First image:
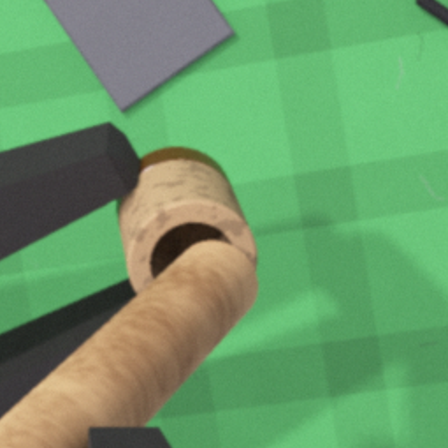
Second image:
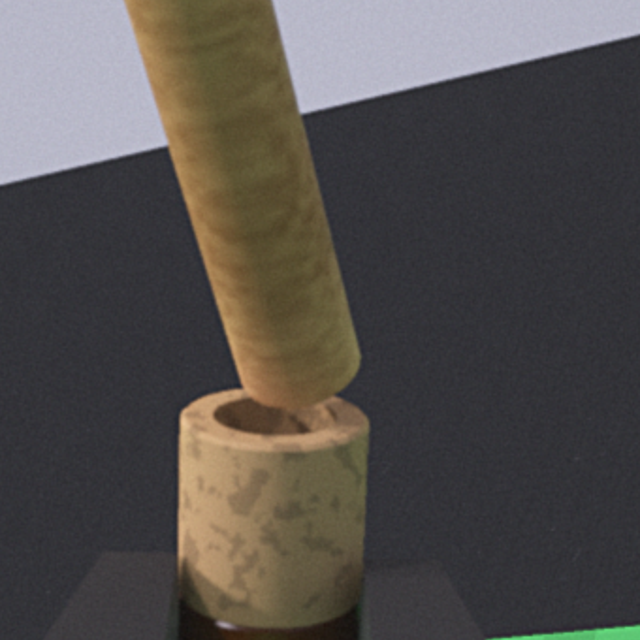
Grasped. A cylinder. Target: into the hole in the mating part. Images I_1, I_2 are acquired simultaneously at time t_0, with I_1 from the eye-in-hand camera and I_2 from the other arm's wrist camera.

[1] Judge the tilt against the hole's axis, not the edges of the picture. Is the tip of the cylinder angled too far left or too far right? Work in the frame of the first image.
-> Too far right

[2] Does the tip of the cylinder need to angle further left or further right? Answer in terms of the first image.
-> Further left

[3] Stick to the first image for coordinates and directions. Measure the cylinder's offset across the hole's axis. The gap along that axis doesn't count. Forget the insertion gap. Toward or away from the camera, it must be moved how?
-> Toward the camera

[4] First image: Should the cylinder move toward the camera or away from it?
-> toward

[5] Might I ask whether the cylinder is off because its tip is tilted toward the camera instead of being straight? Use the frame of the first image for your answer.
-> No

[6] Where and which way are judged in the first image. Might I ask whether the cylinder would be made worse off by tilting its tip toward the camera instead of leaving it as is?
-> No

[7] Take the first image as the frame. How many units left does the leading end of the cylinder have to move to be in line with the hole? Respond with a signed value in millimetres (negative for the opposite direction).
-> +2.6
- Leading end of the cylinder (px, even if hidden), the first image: (219, 279)
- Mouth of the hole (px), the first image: (192, 262)
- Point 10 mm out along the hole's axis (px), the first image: (201, 291)
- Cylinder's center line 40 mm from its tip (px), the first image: (97, 400)
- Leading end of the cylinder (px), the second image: (302, 374)
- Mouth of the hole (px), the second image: (274, 415)
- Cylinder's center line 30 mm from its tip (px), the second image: (226, 99)
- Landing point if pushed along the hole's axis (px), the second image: (301, 408)
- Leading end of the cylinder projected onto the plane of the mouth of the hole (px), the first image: (215, 269)

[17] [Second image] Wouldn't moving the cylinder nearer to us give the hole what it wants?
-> Yes
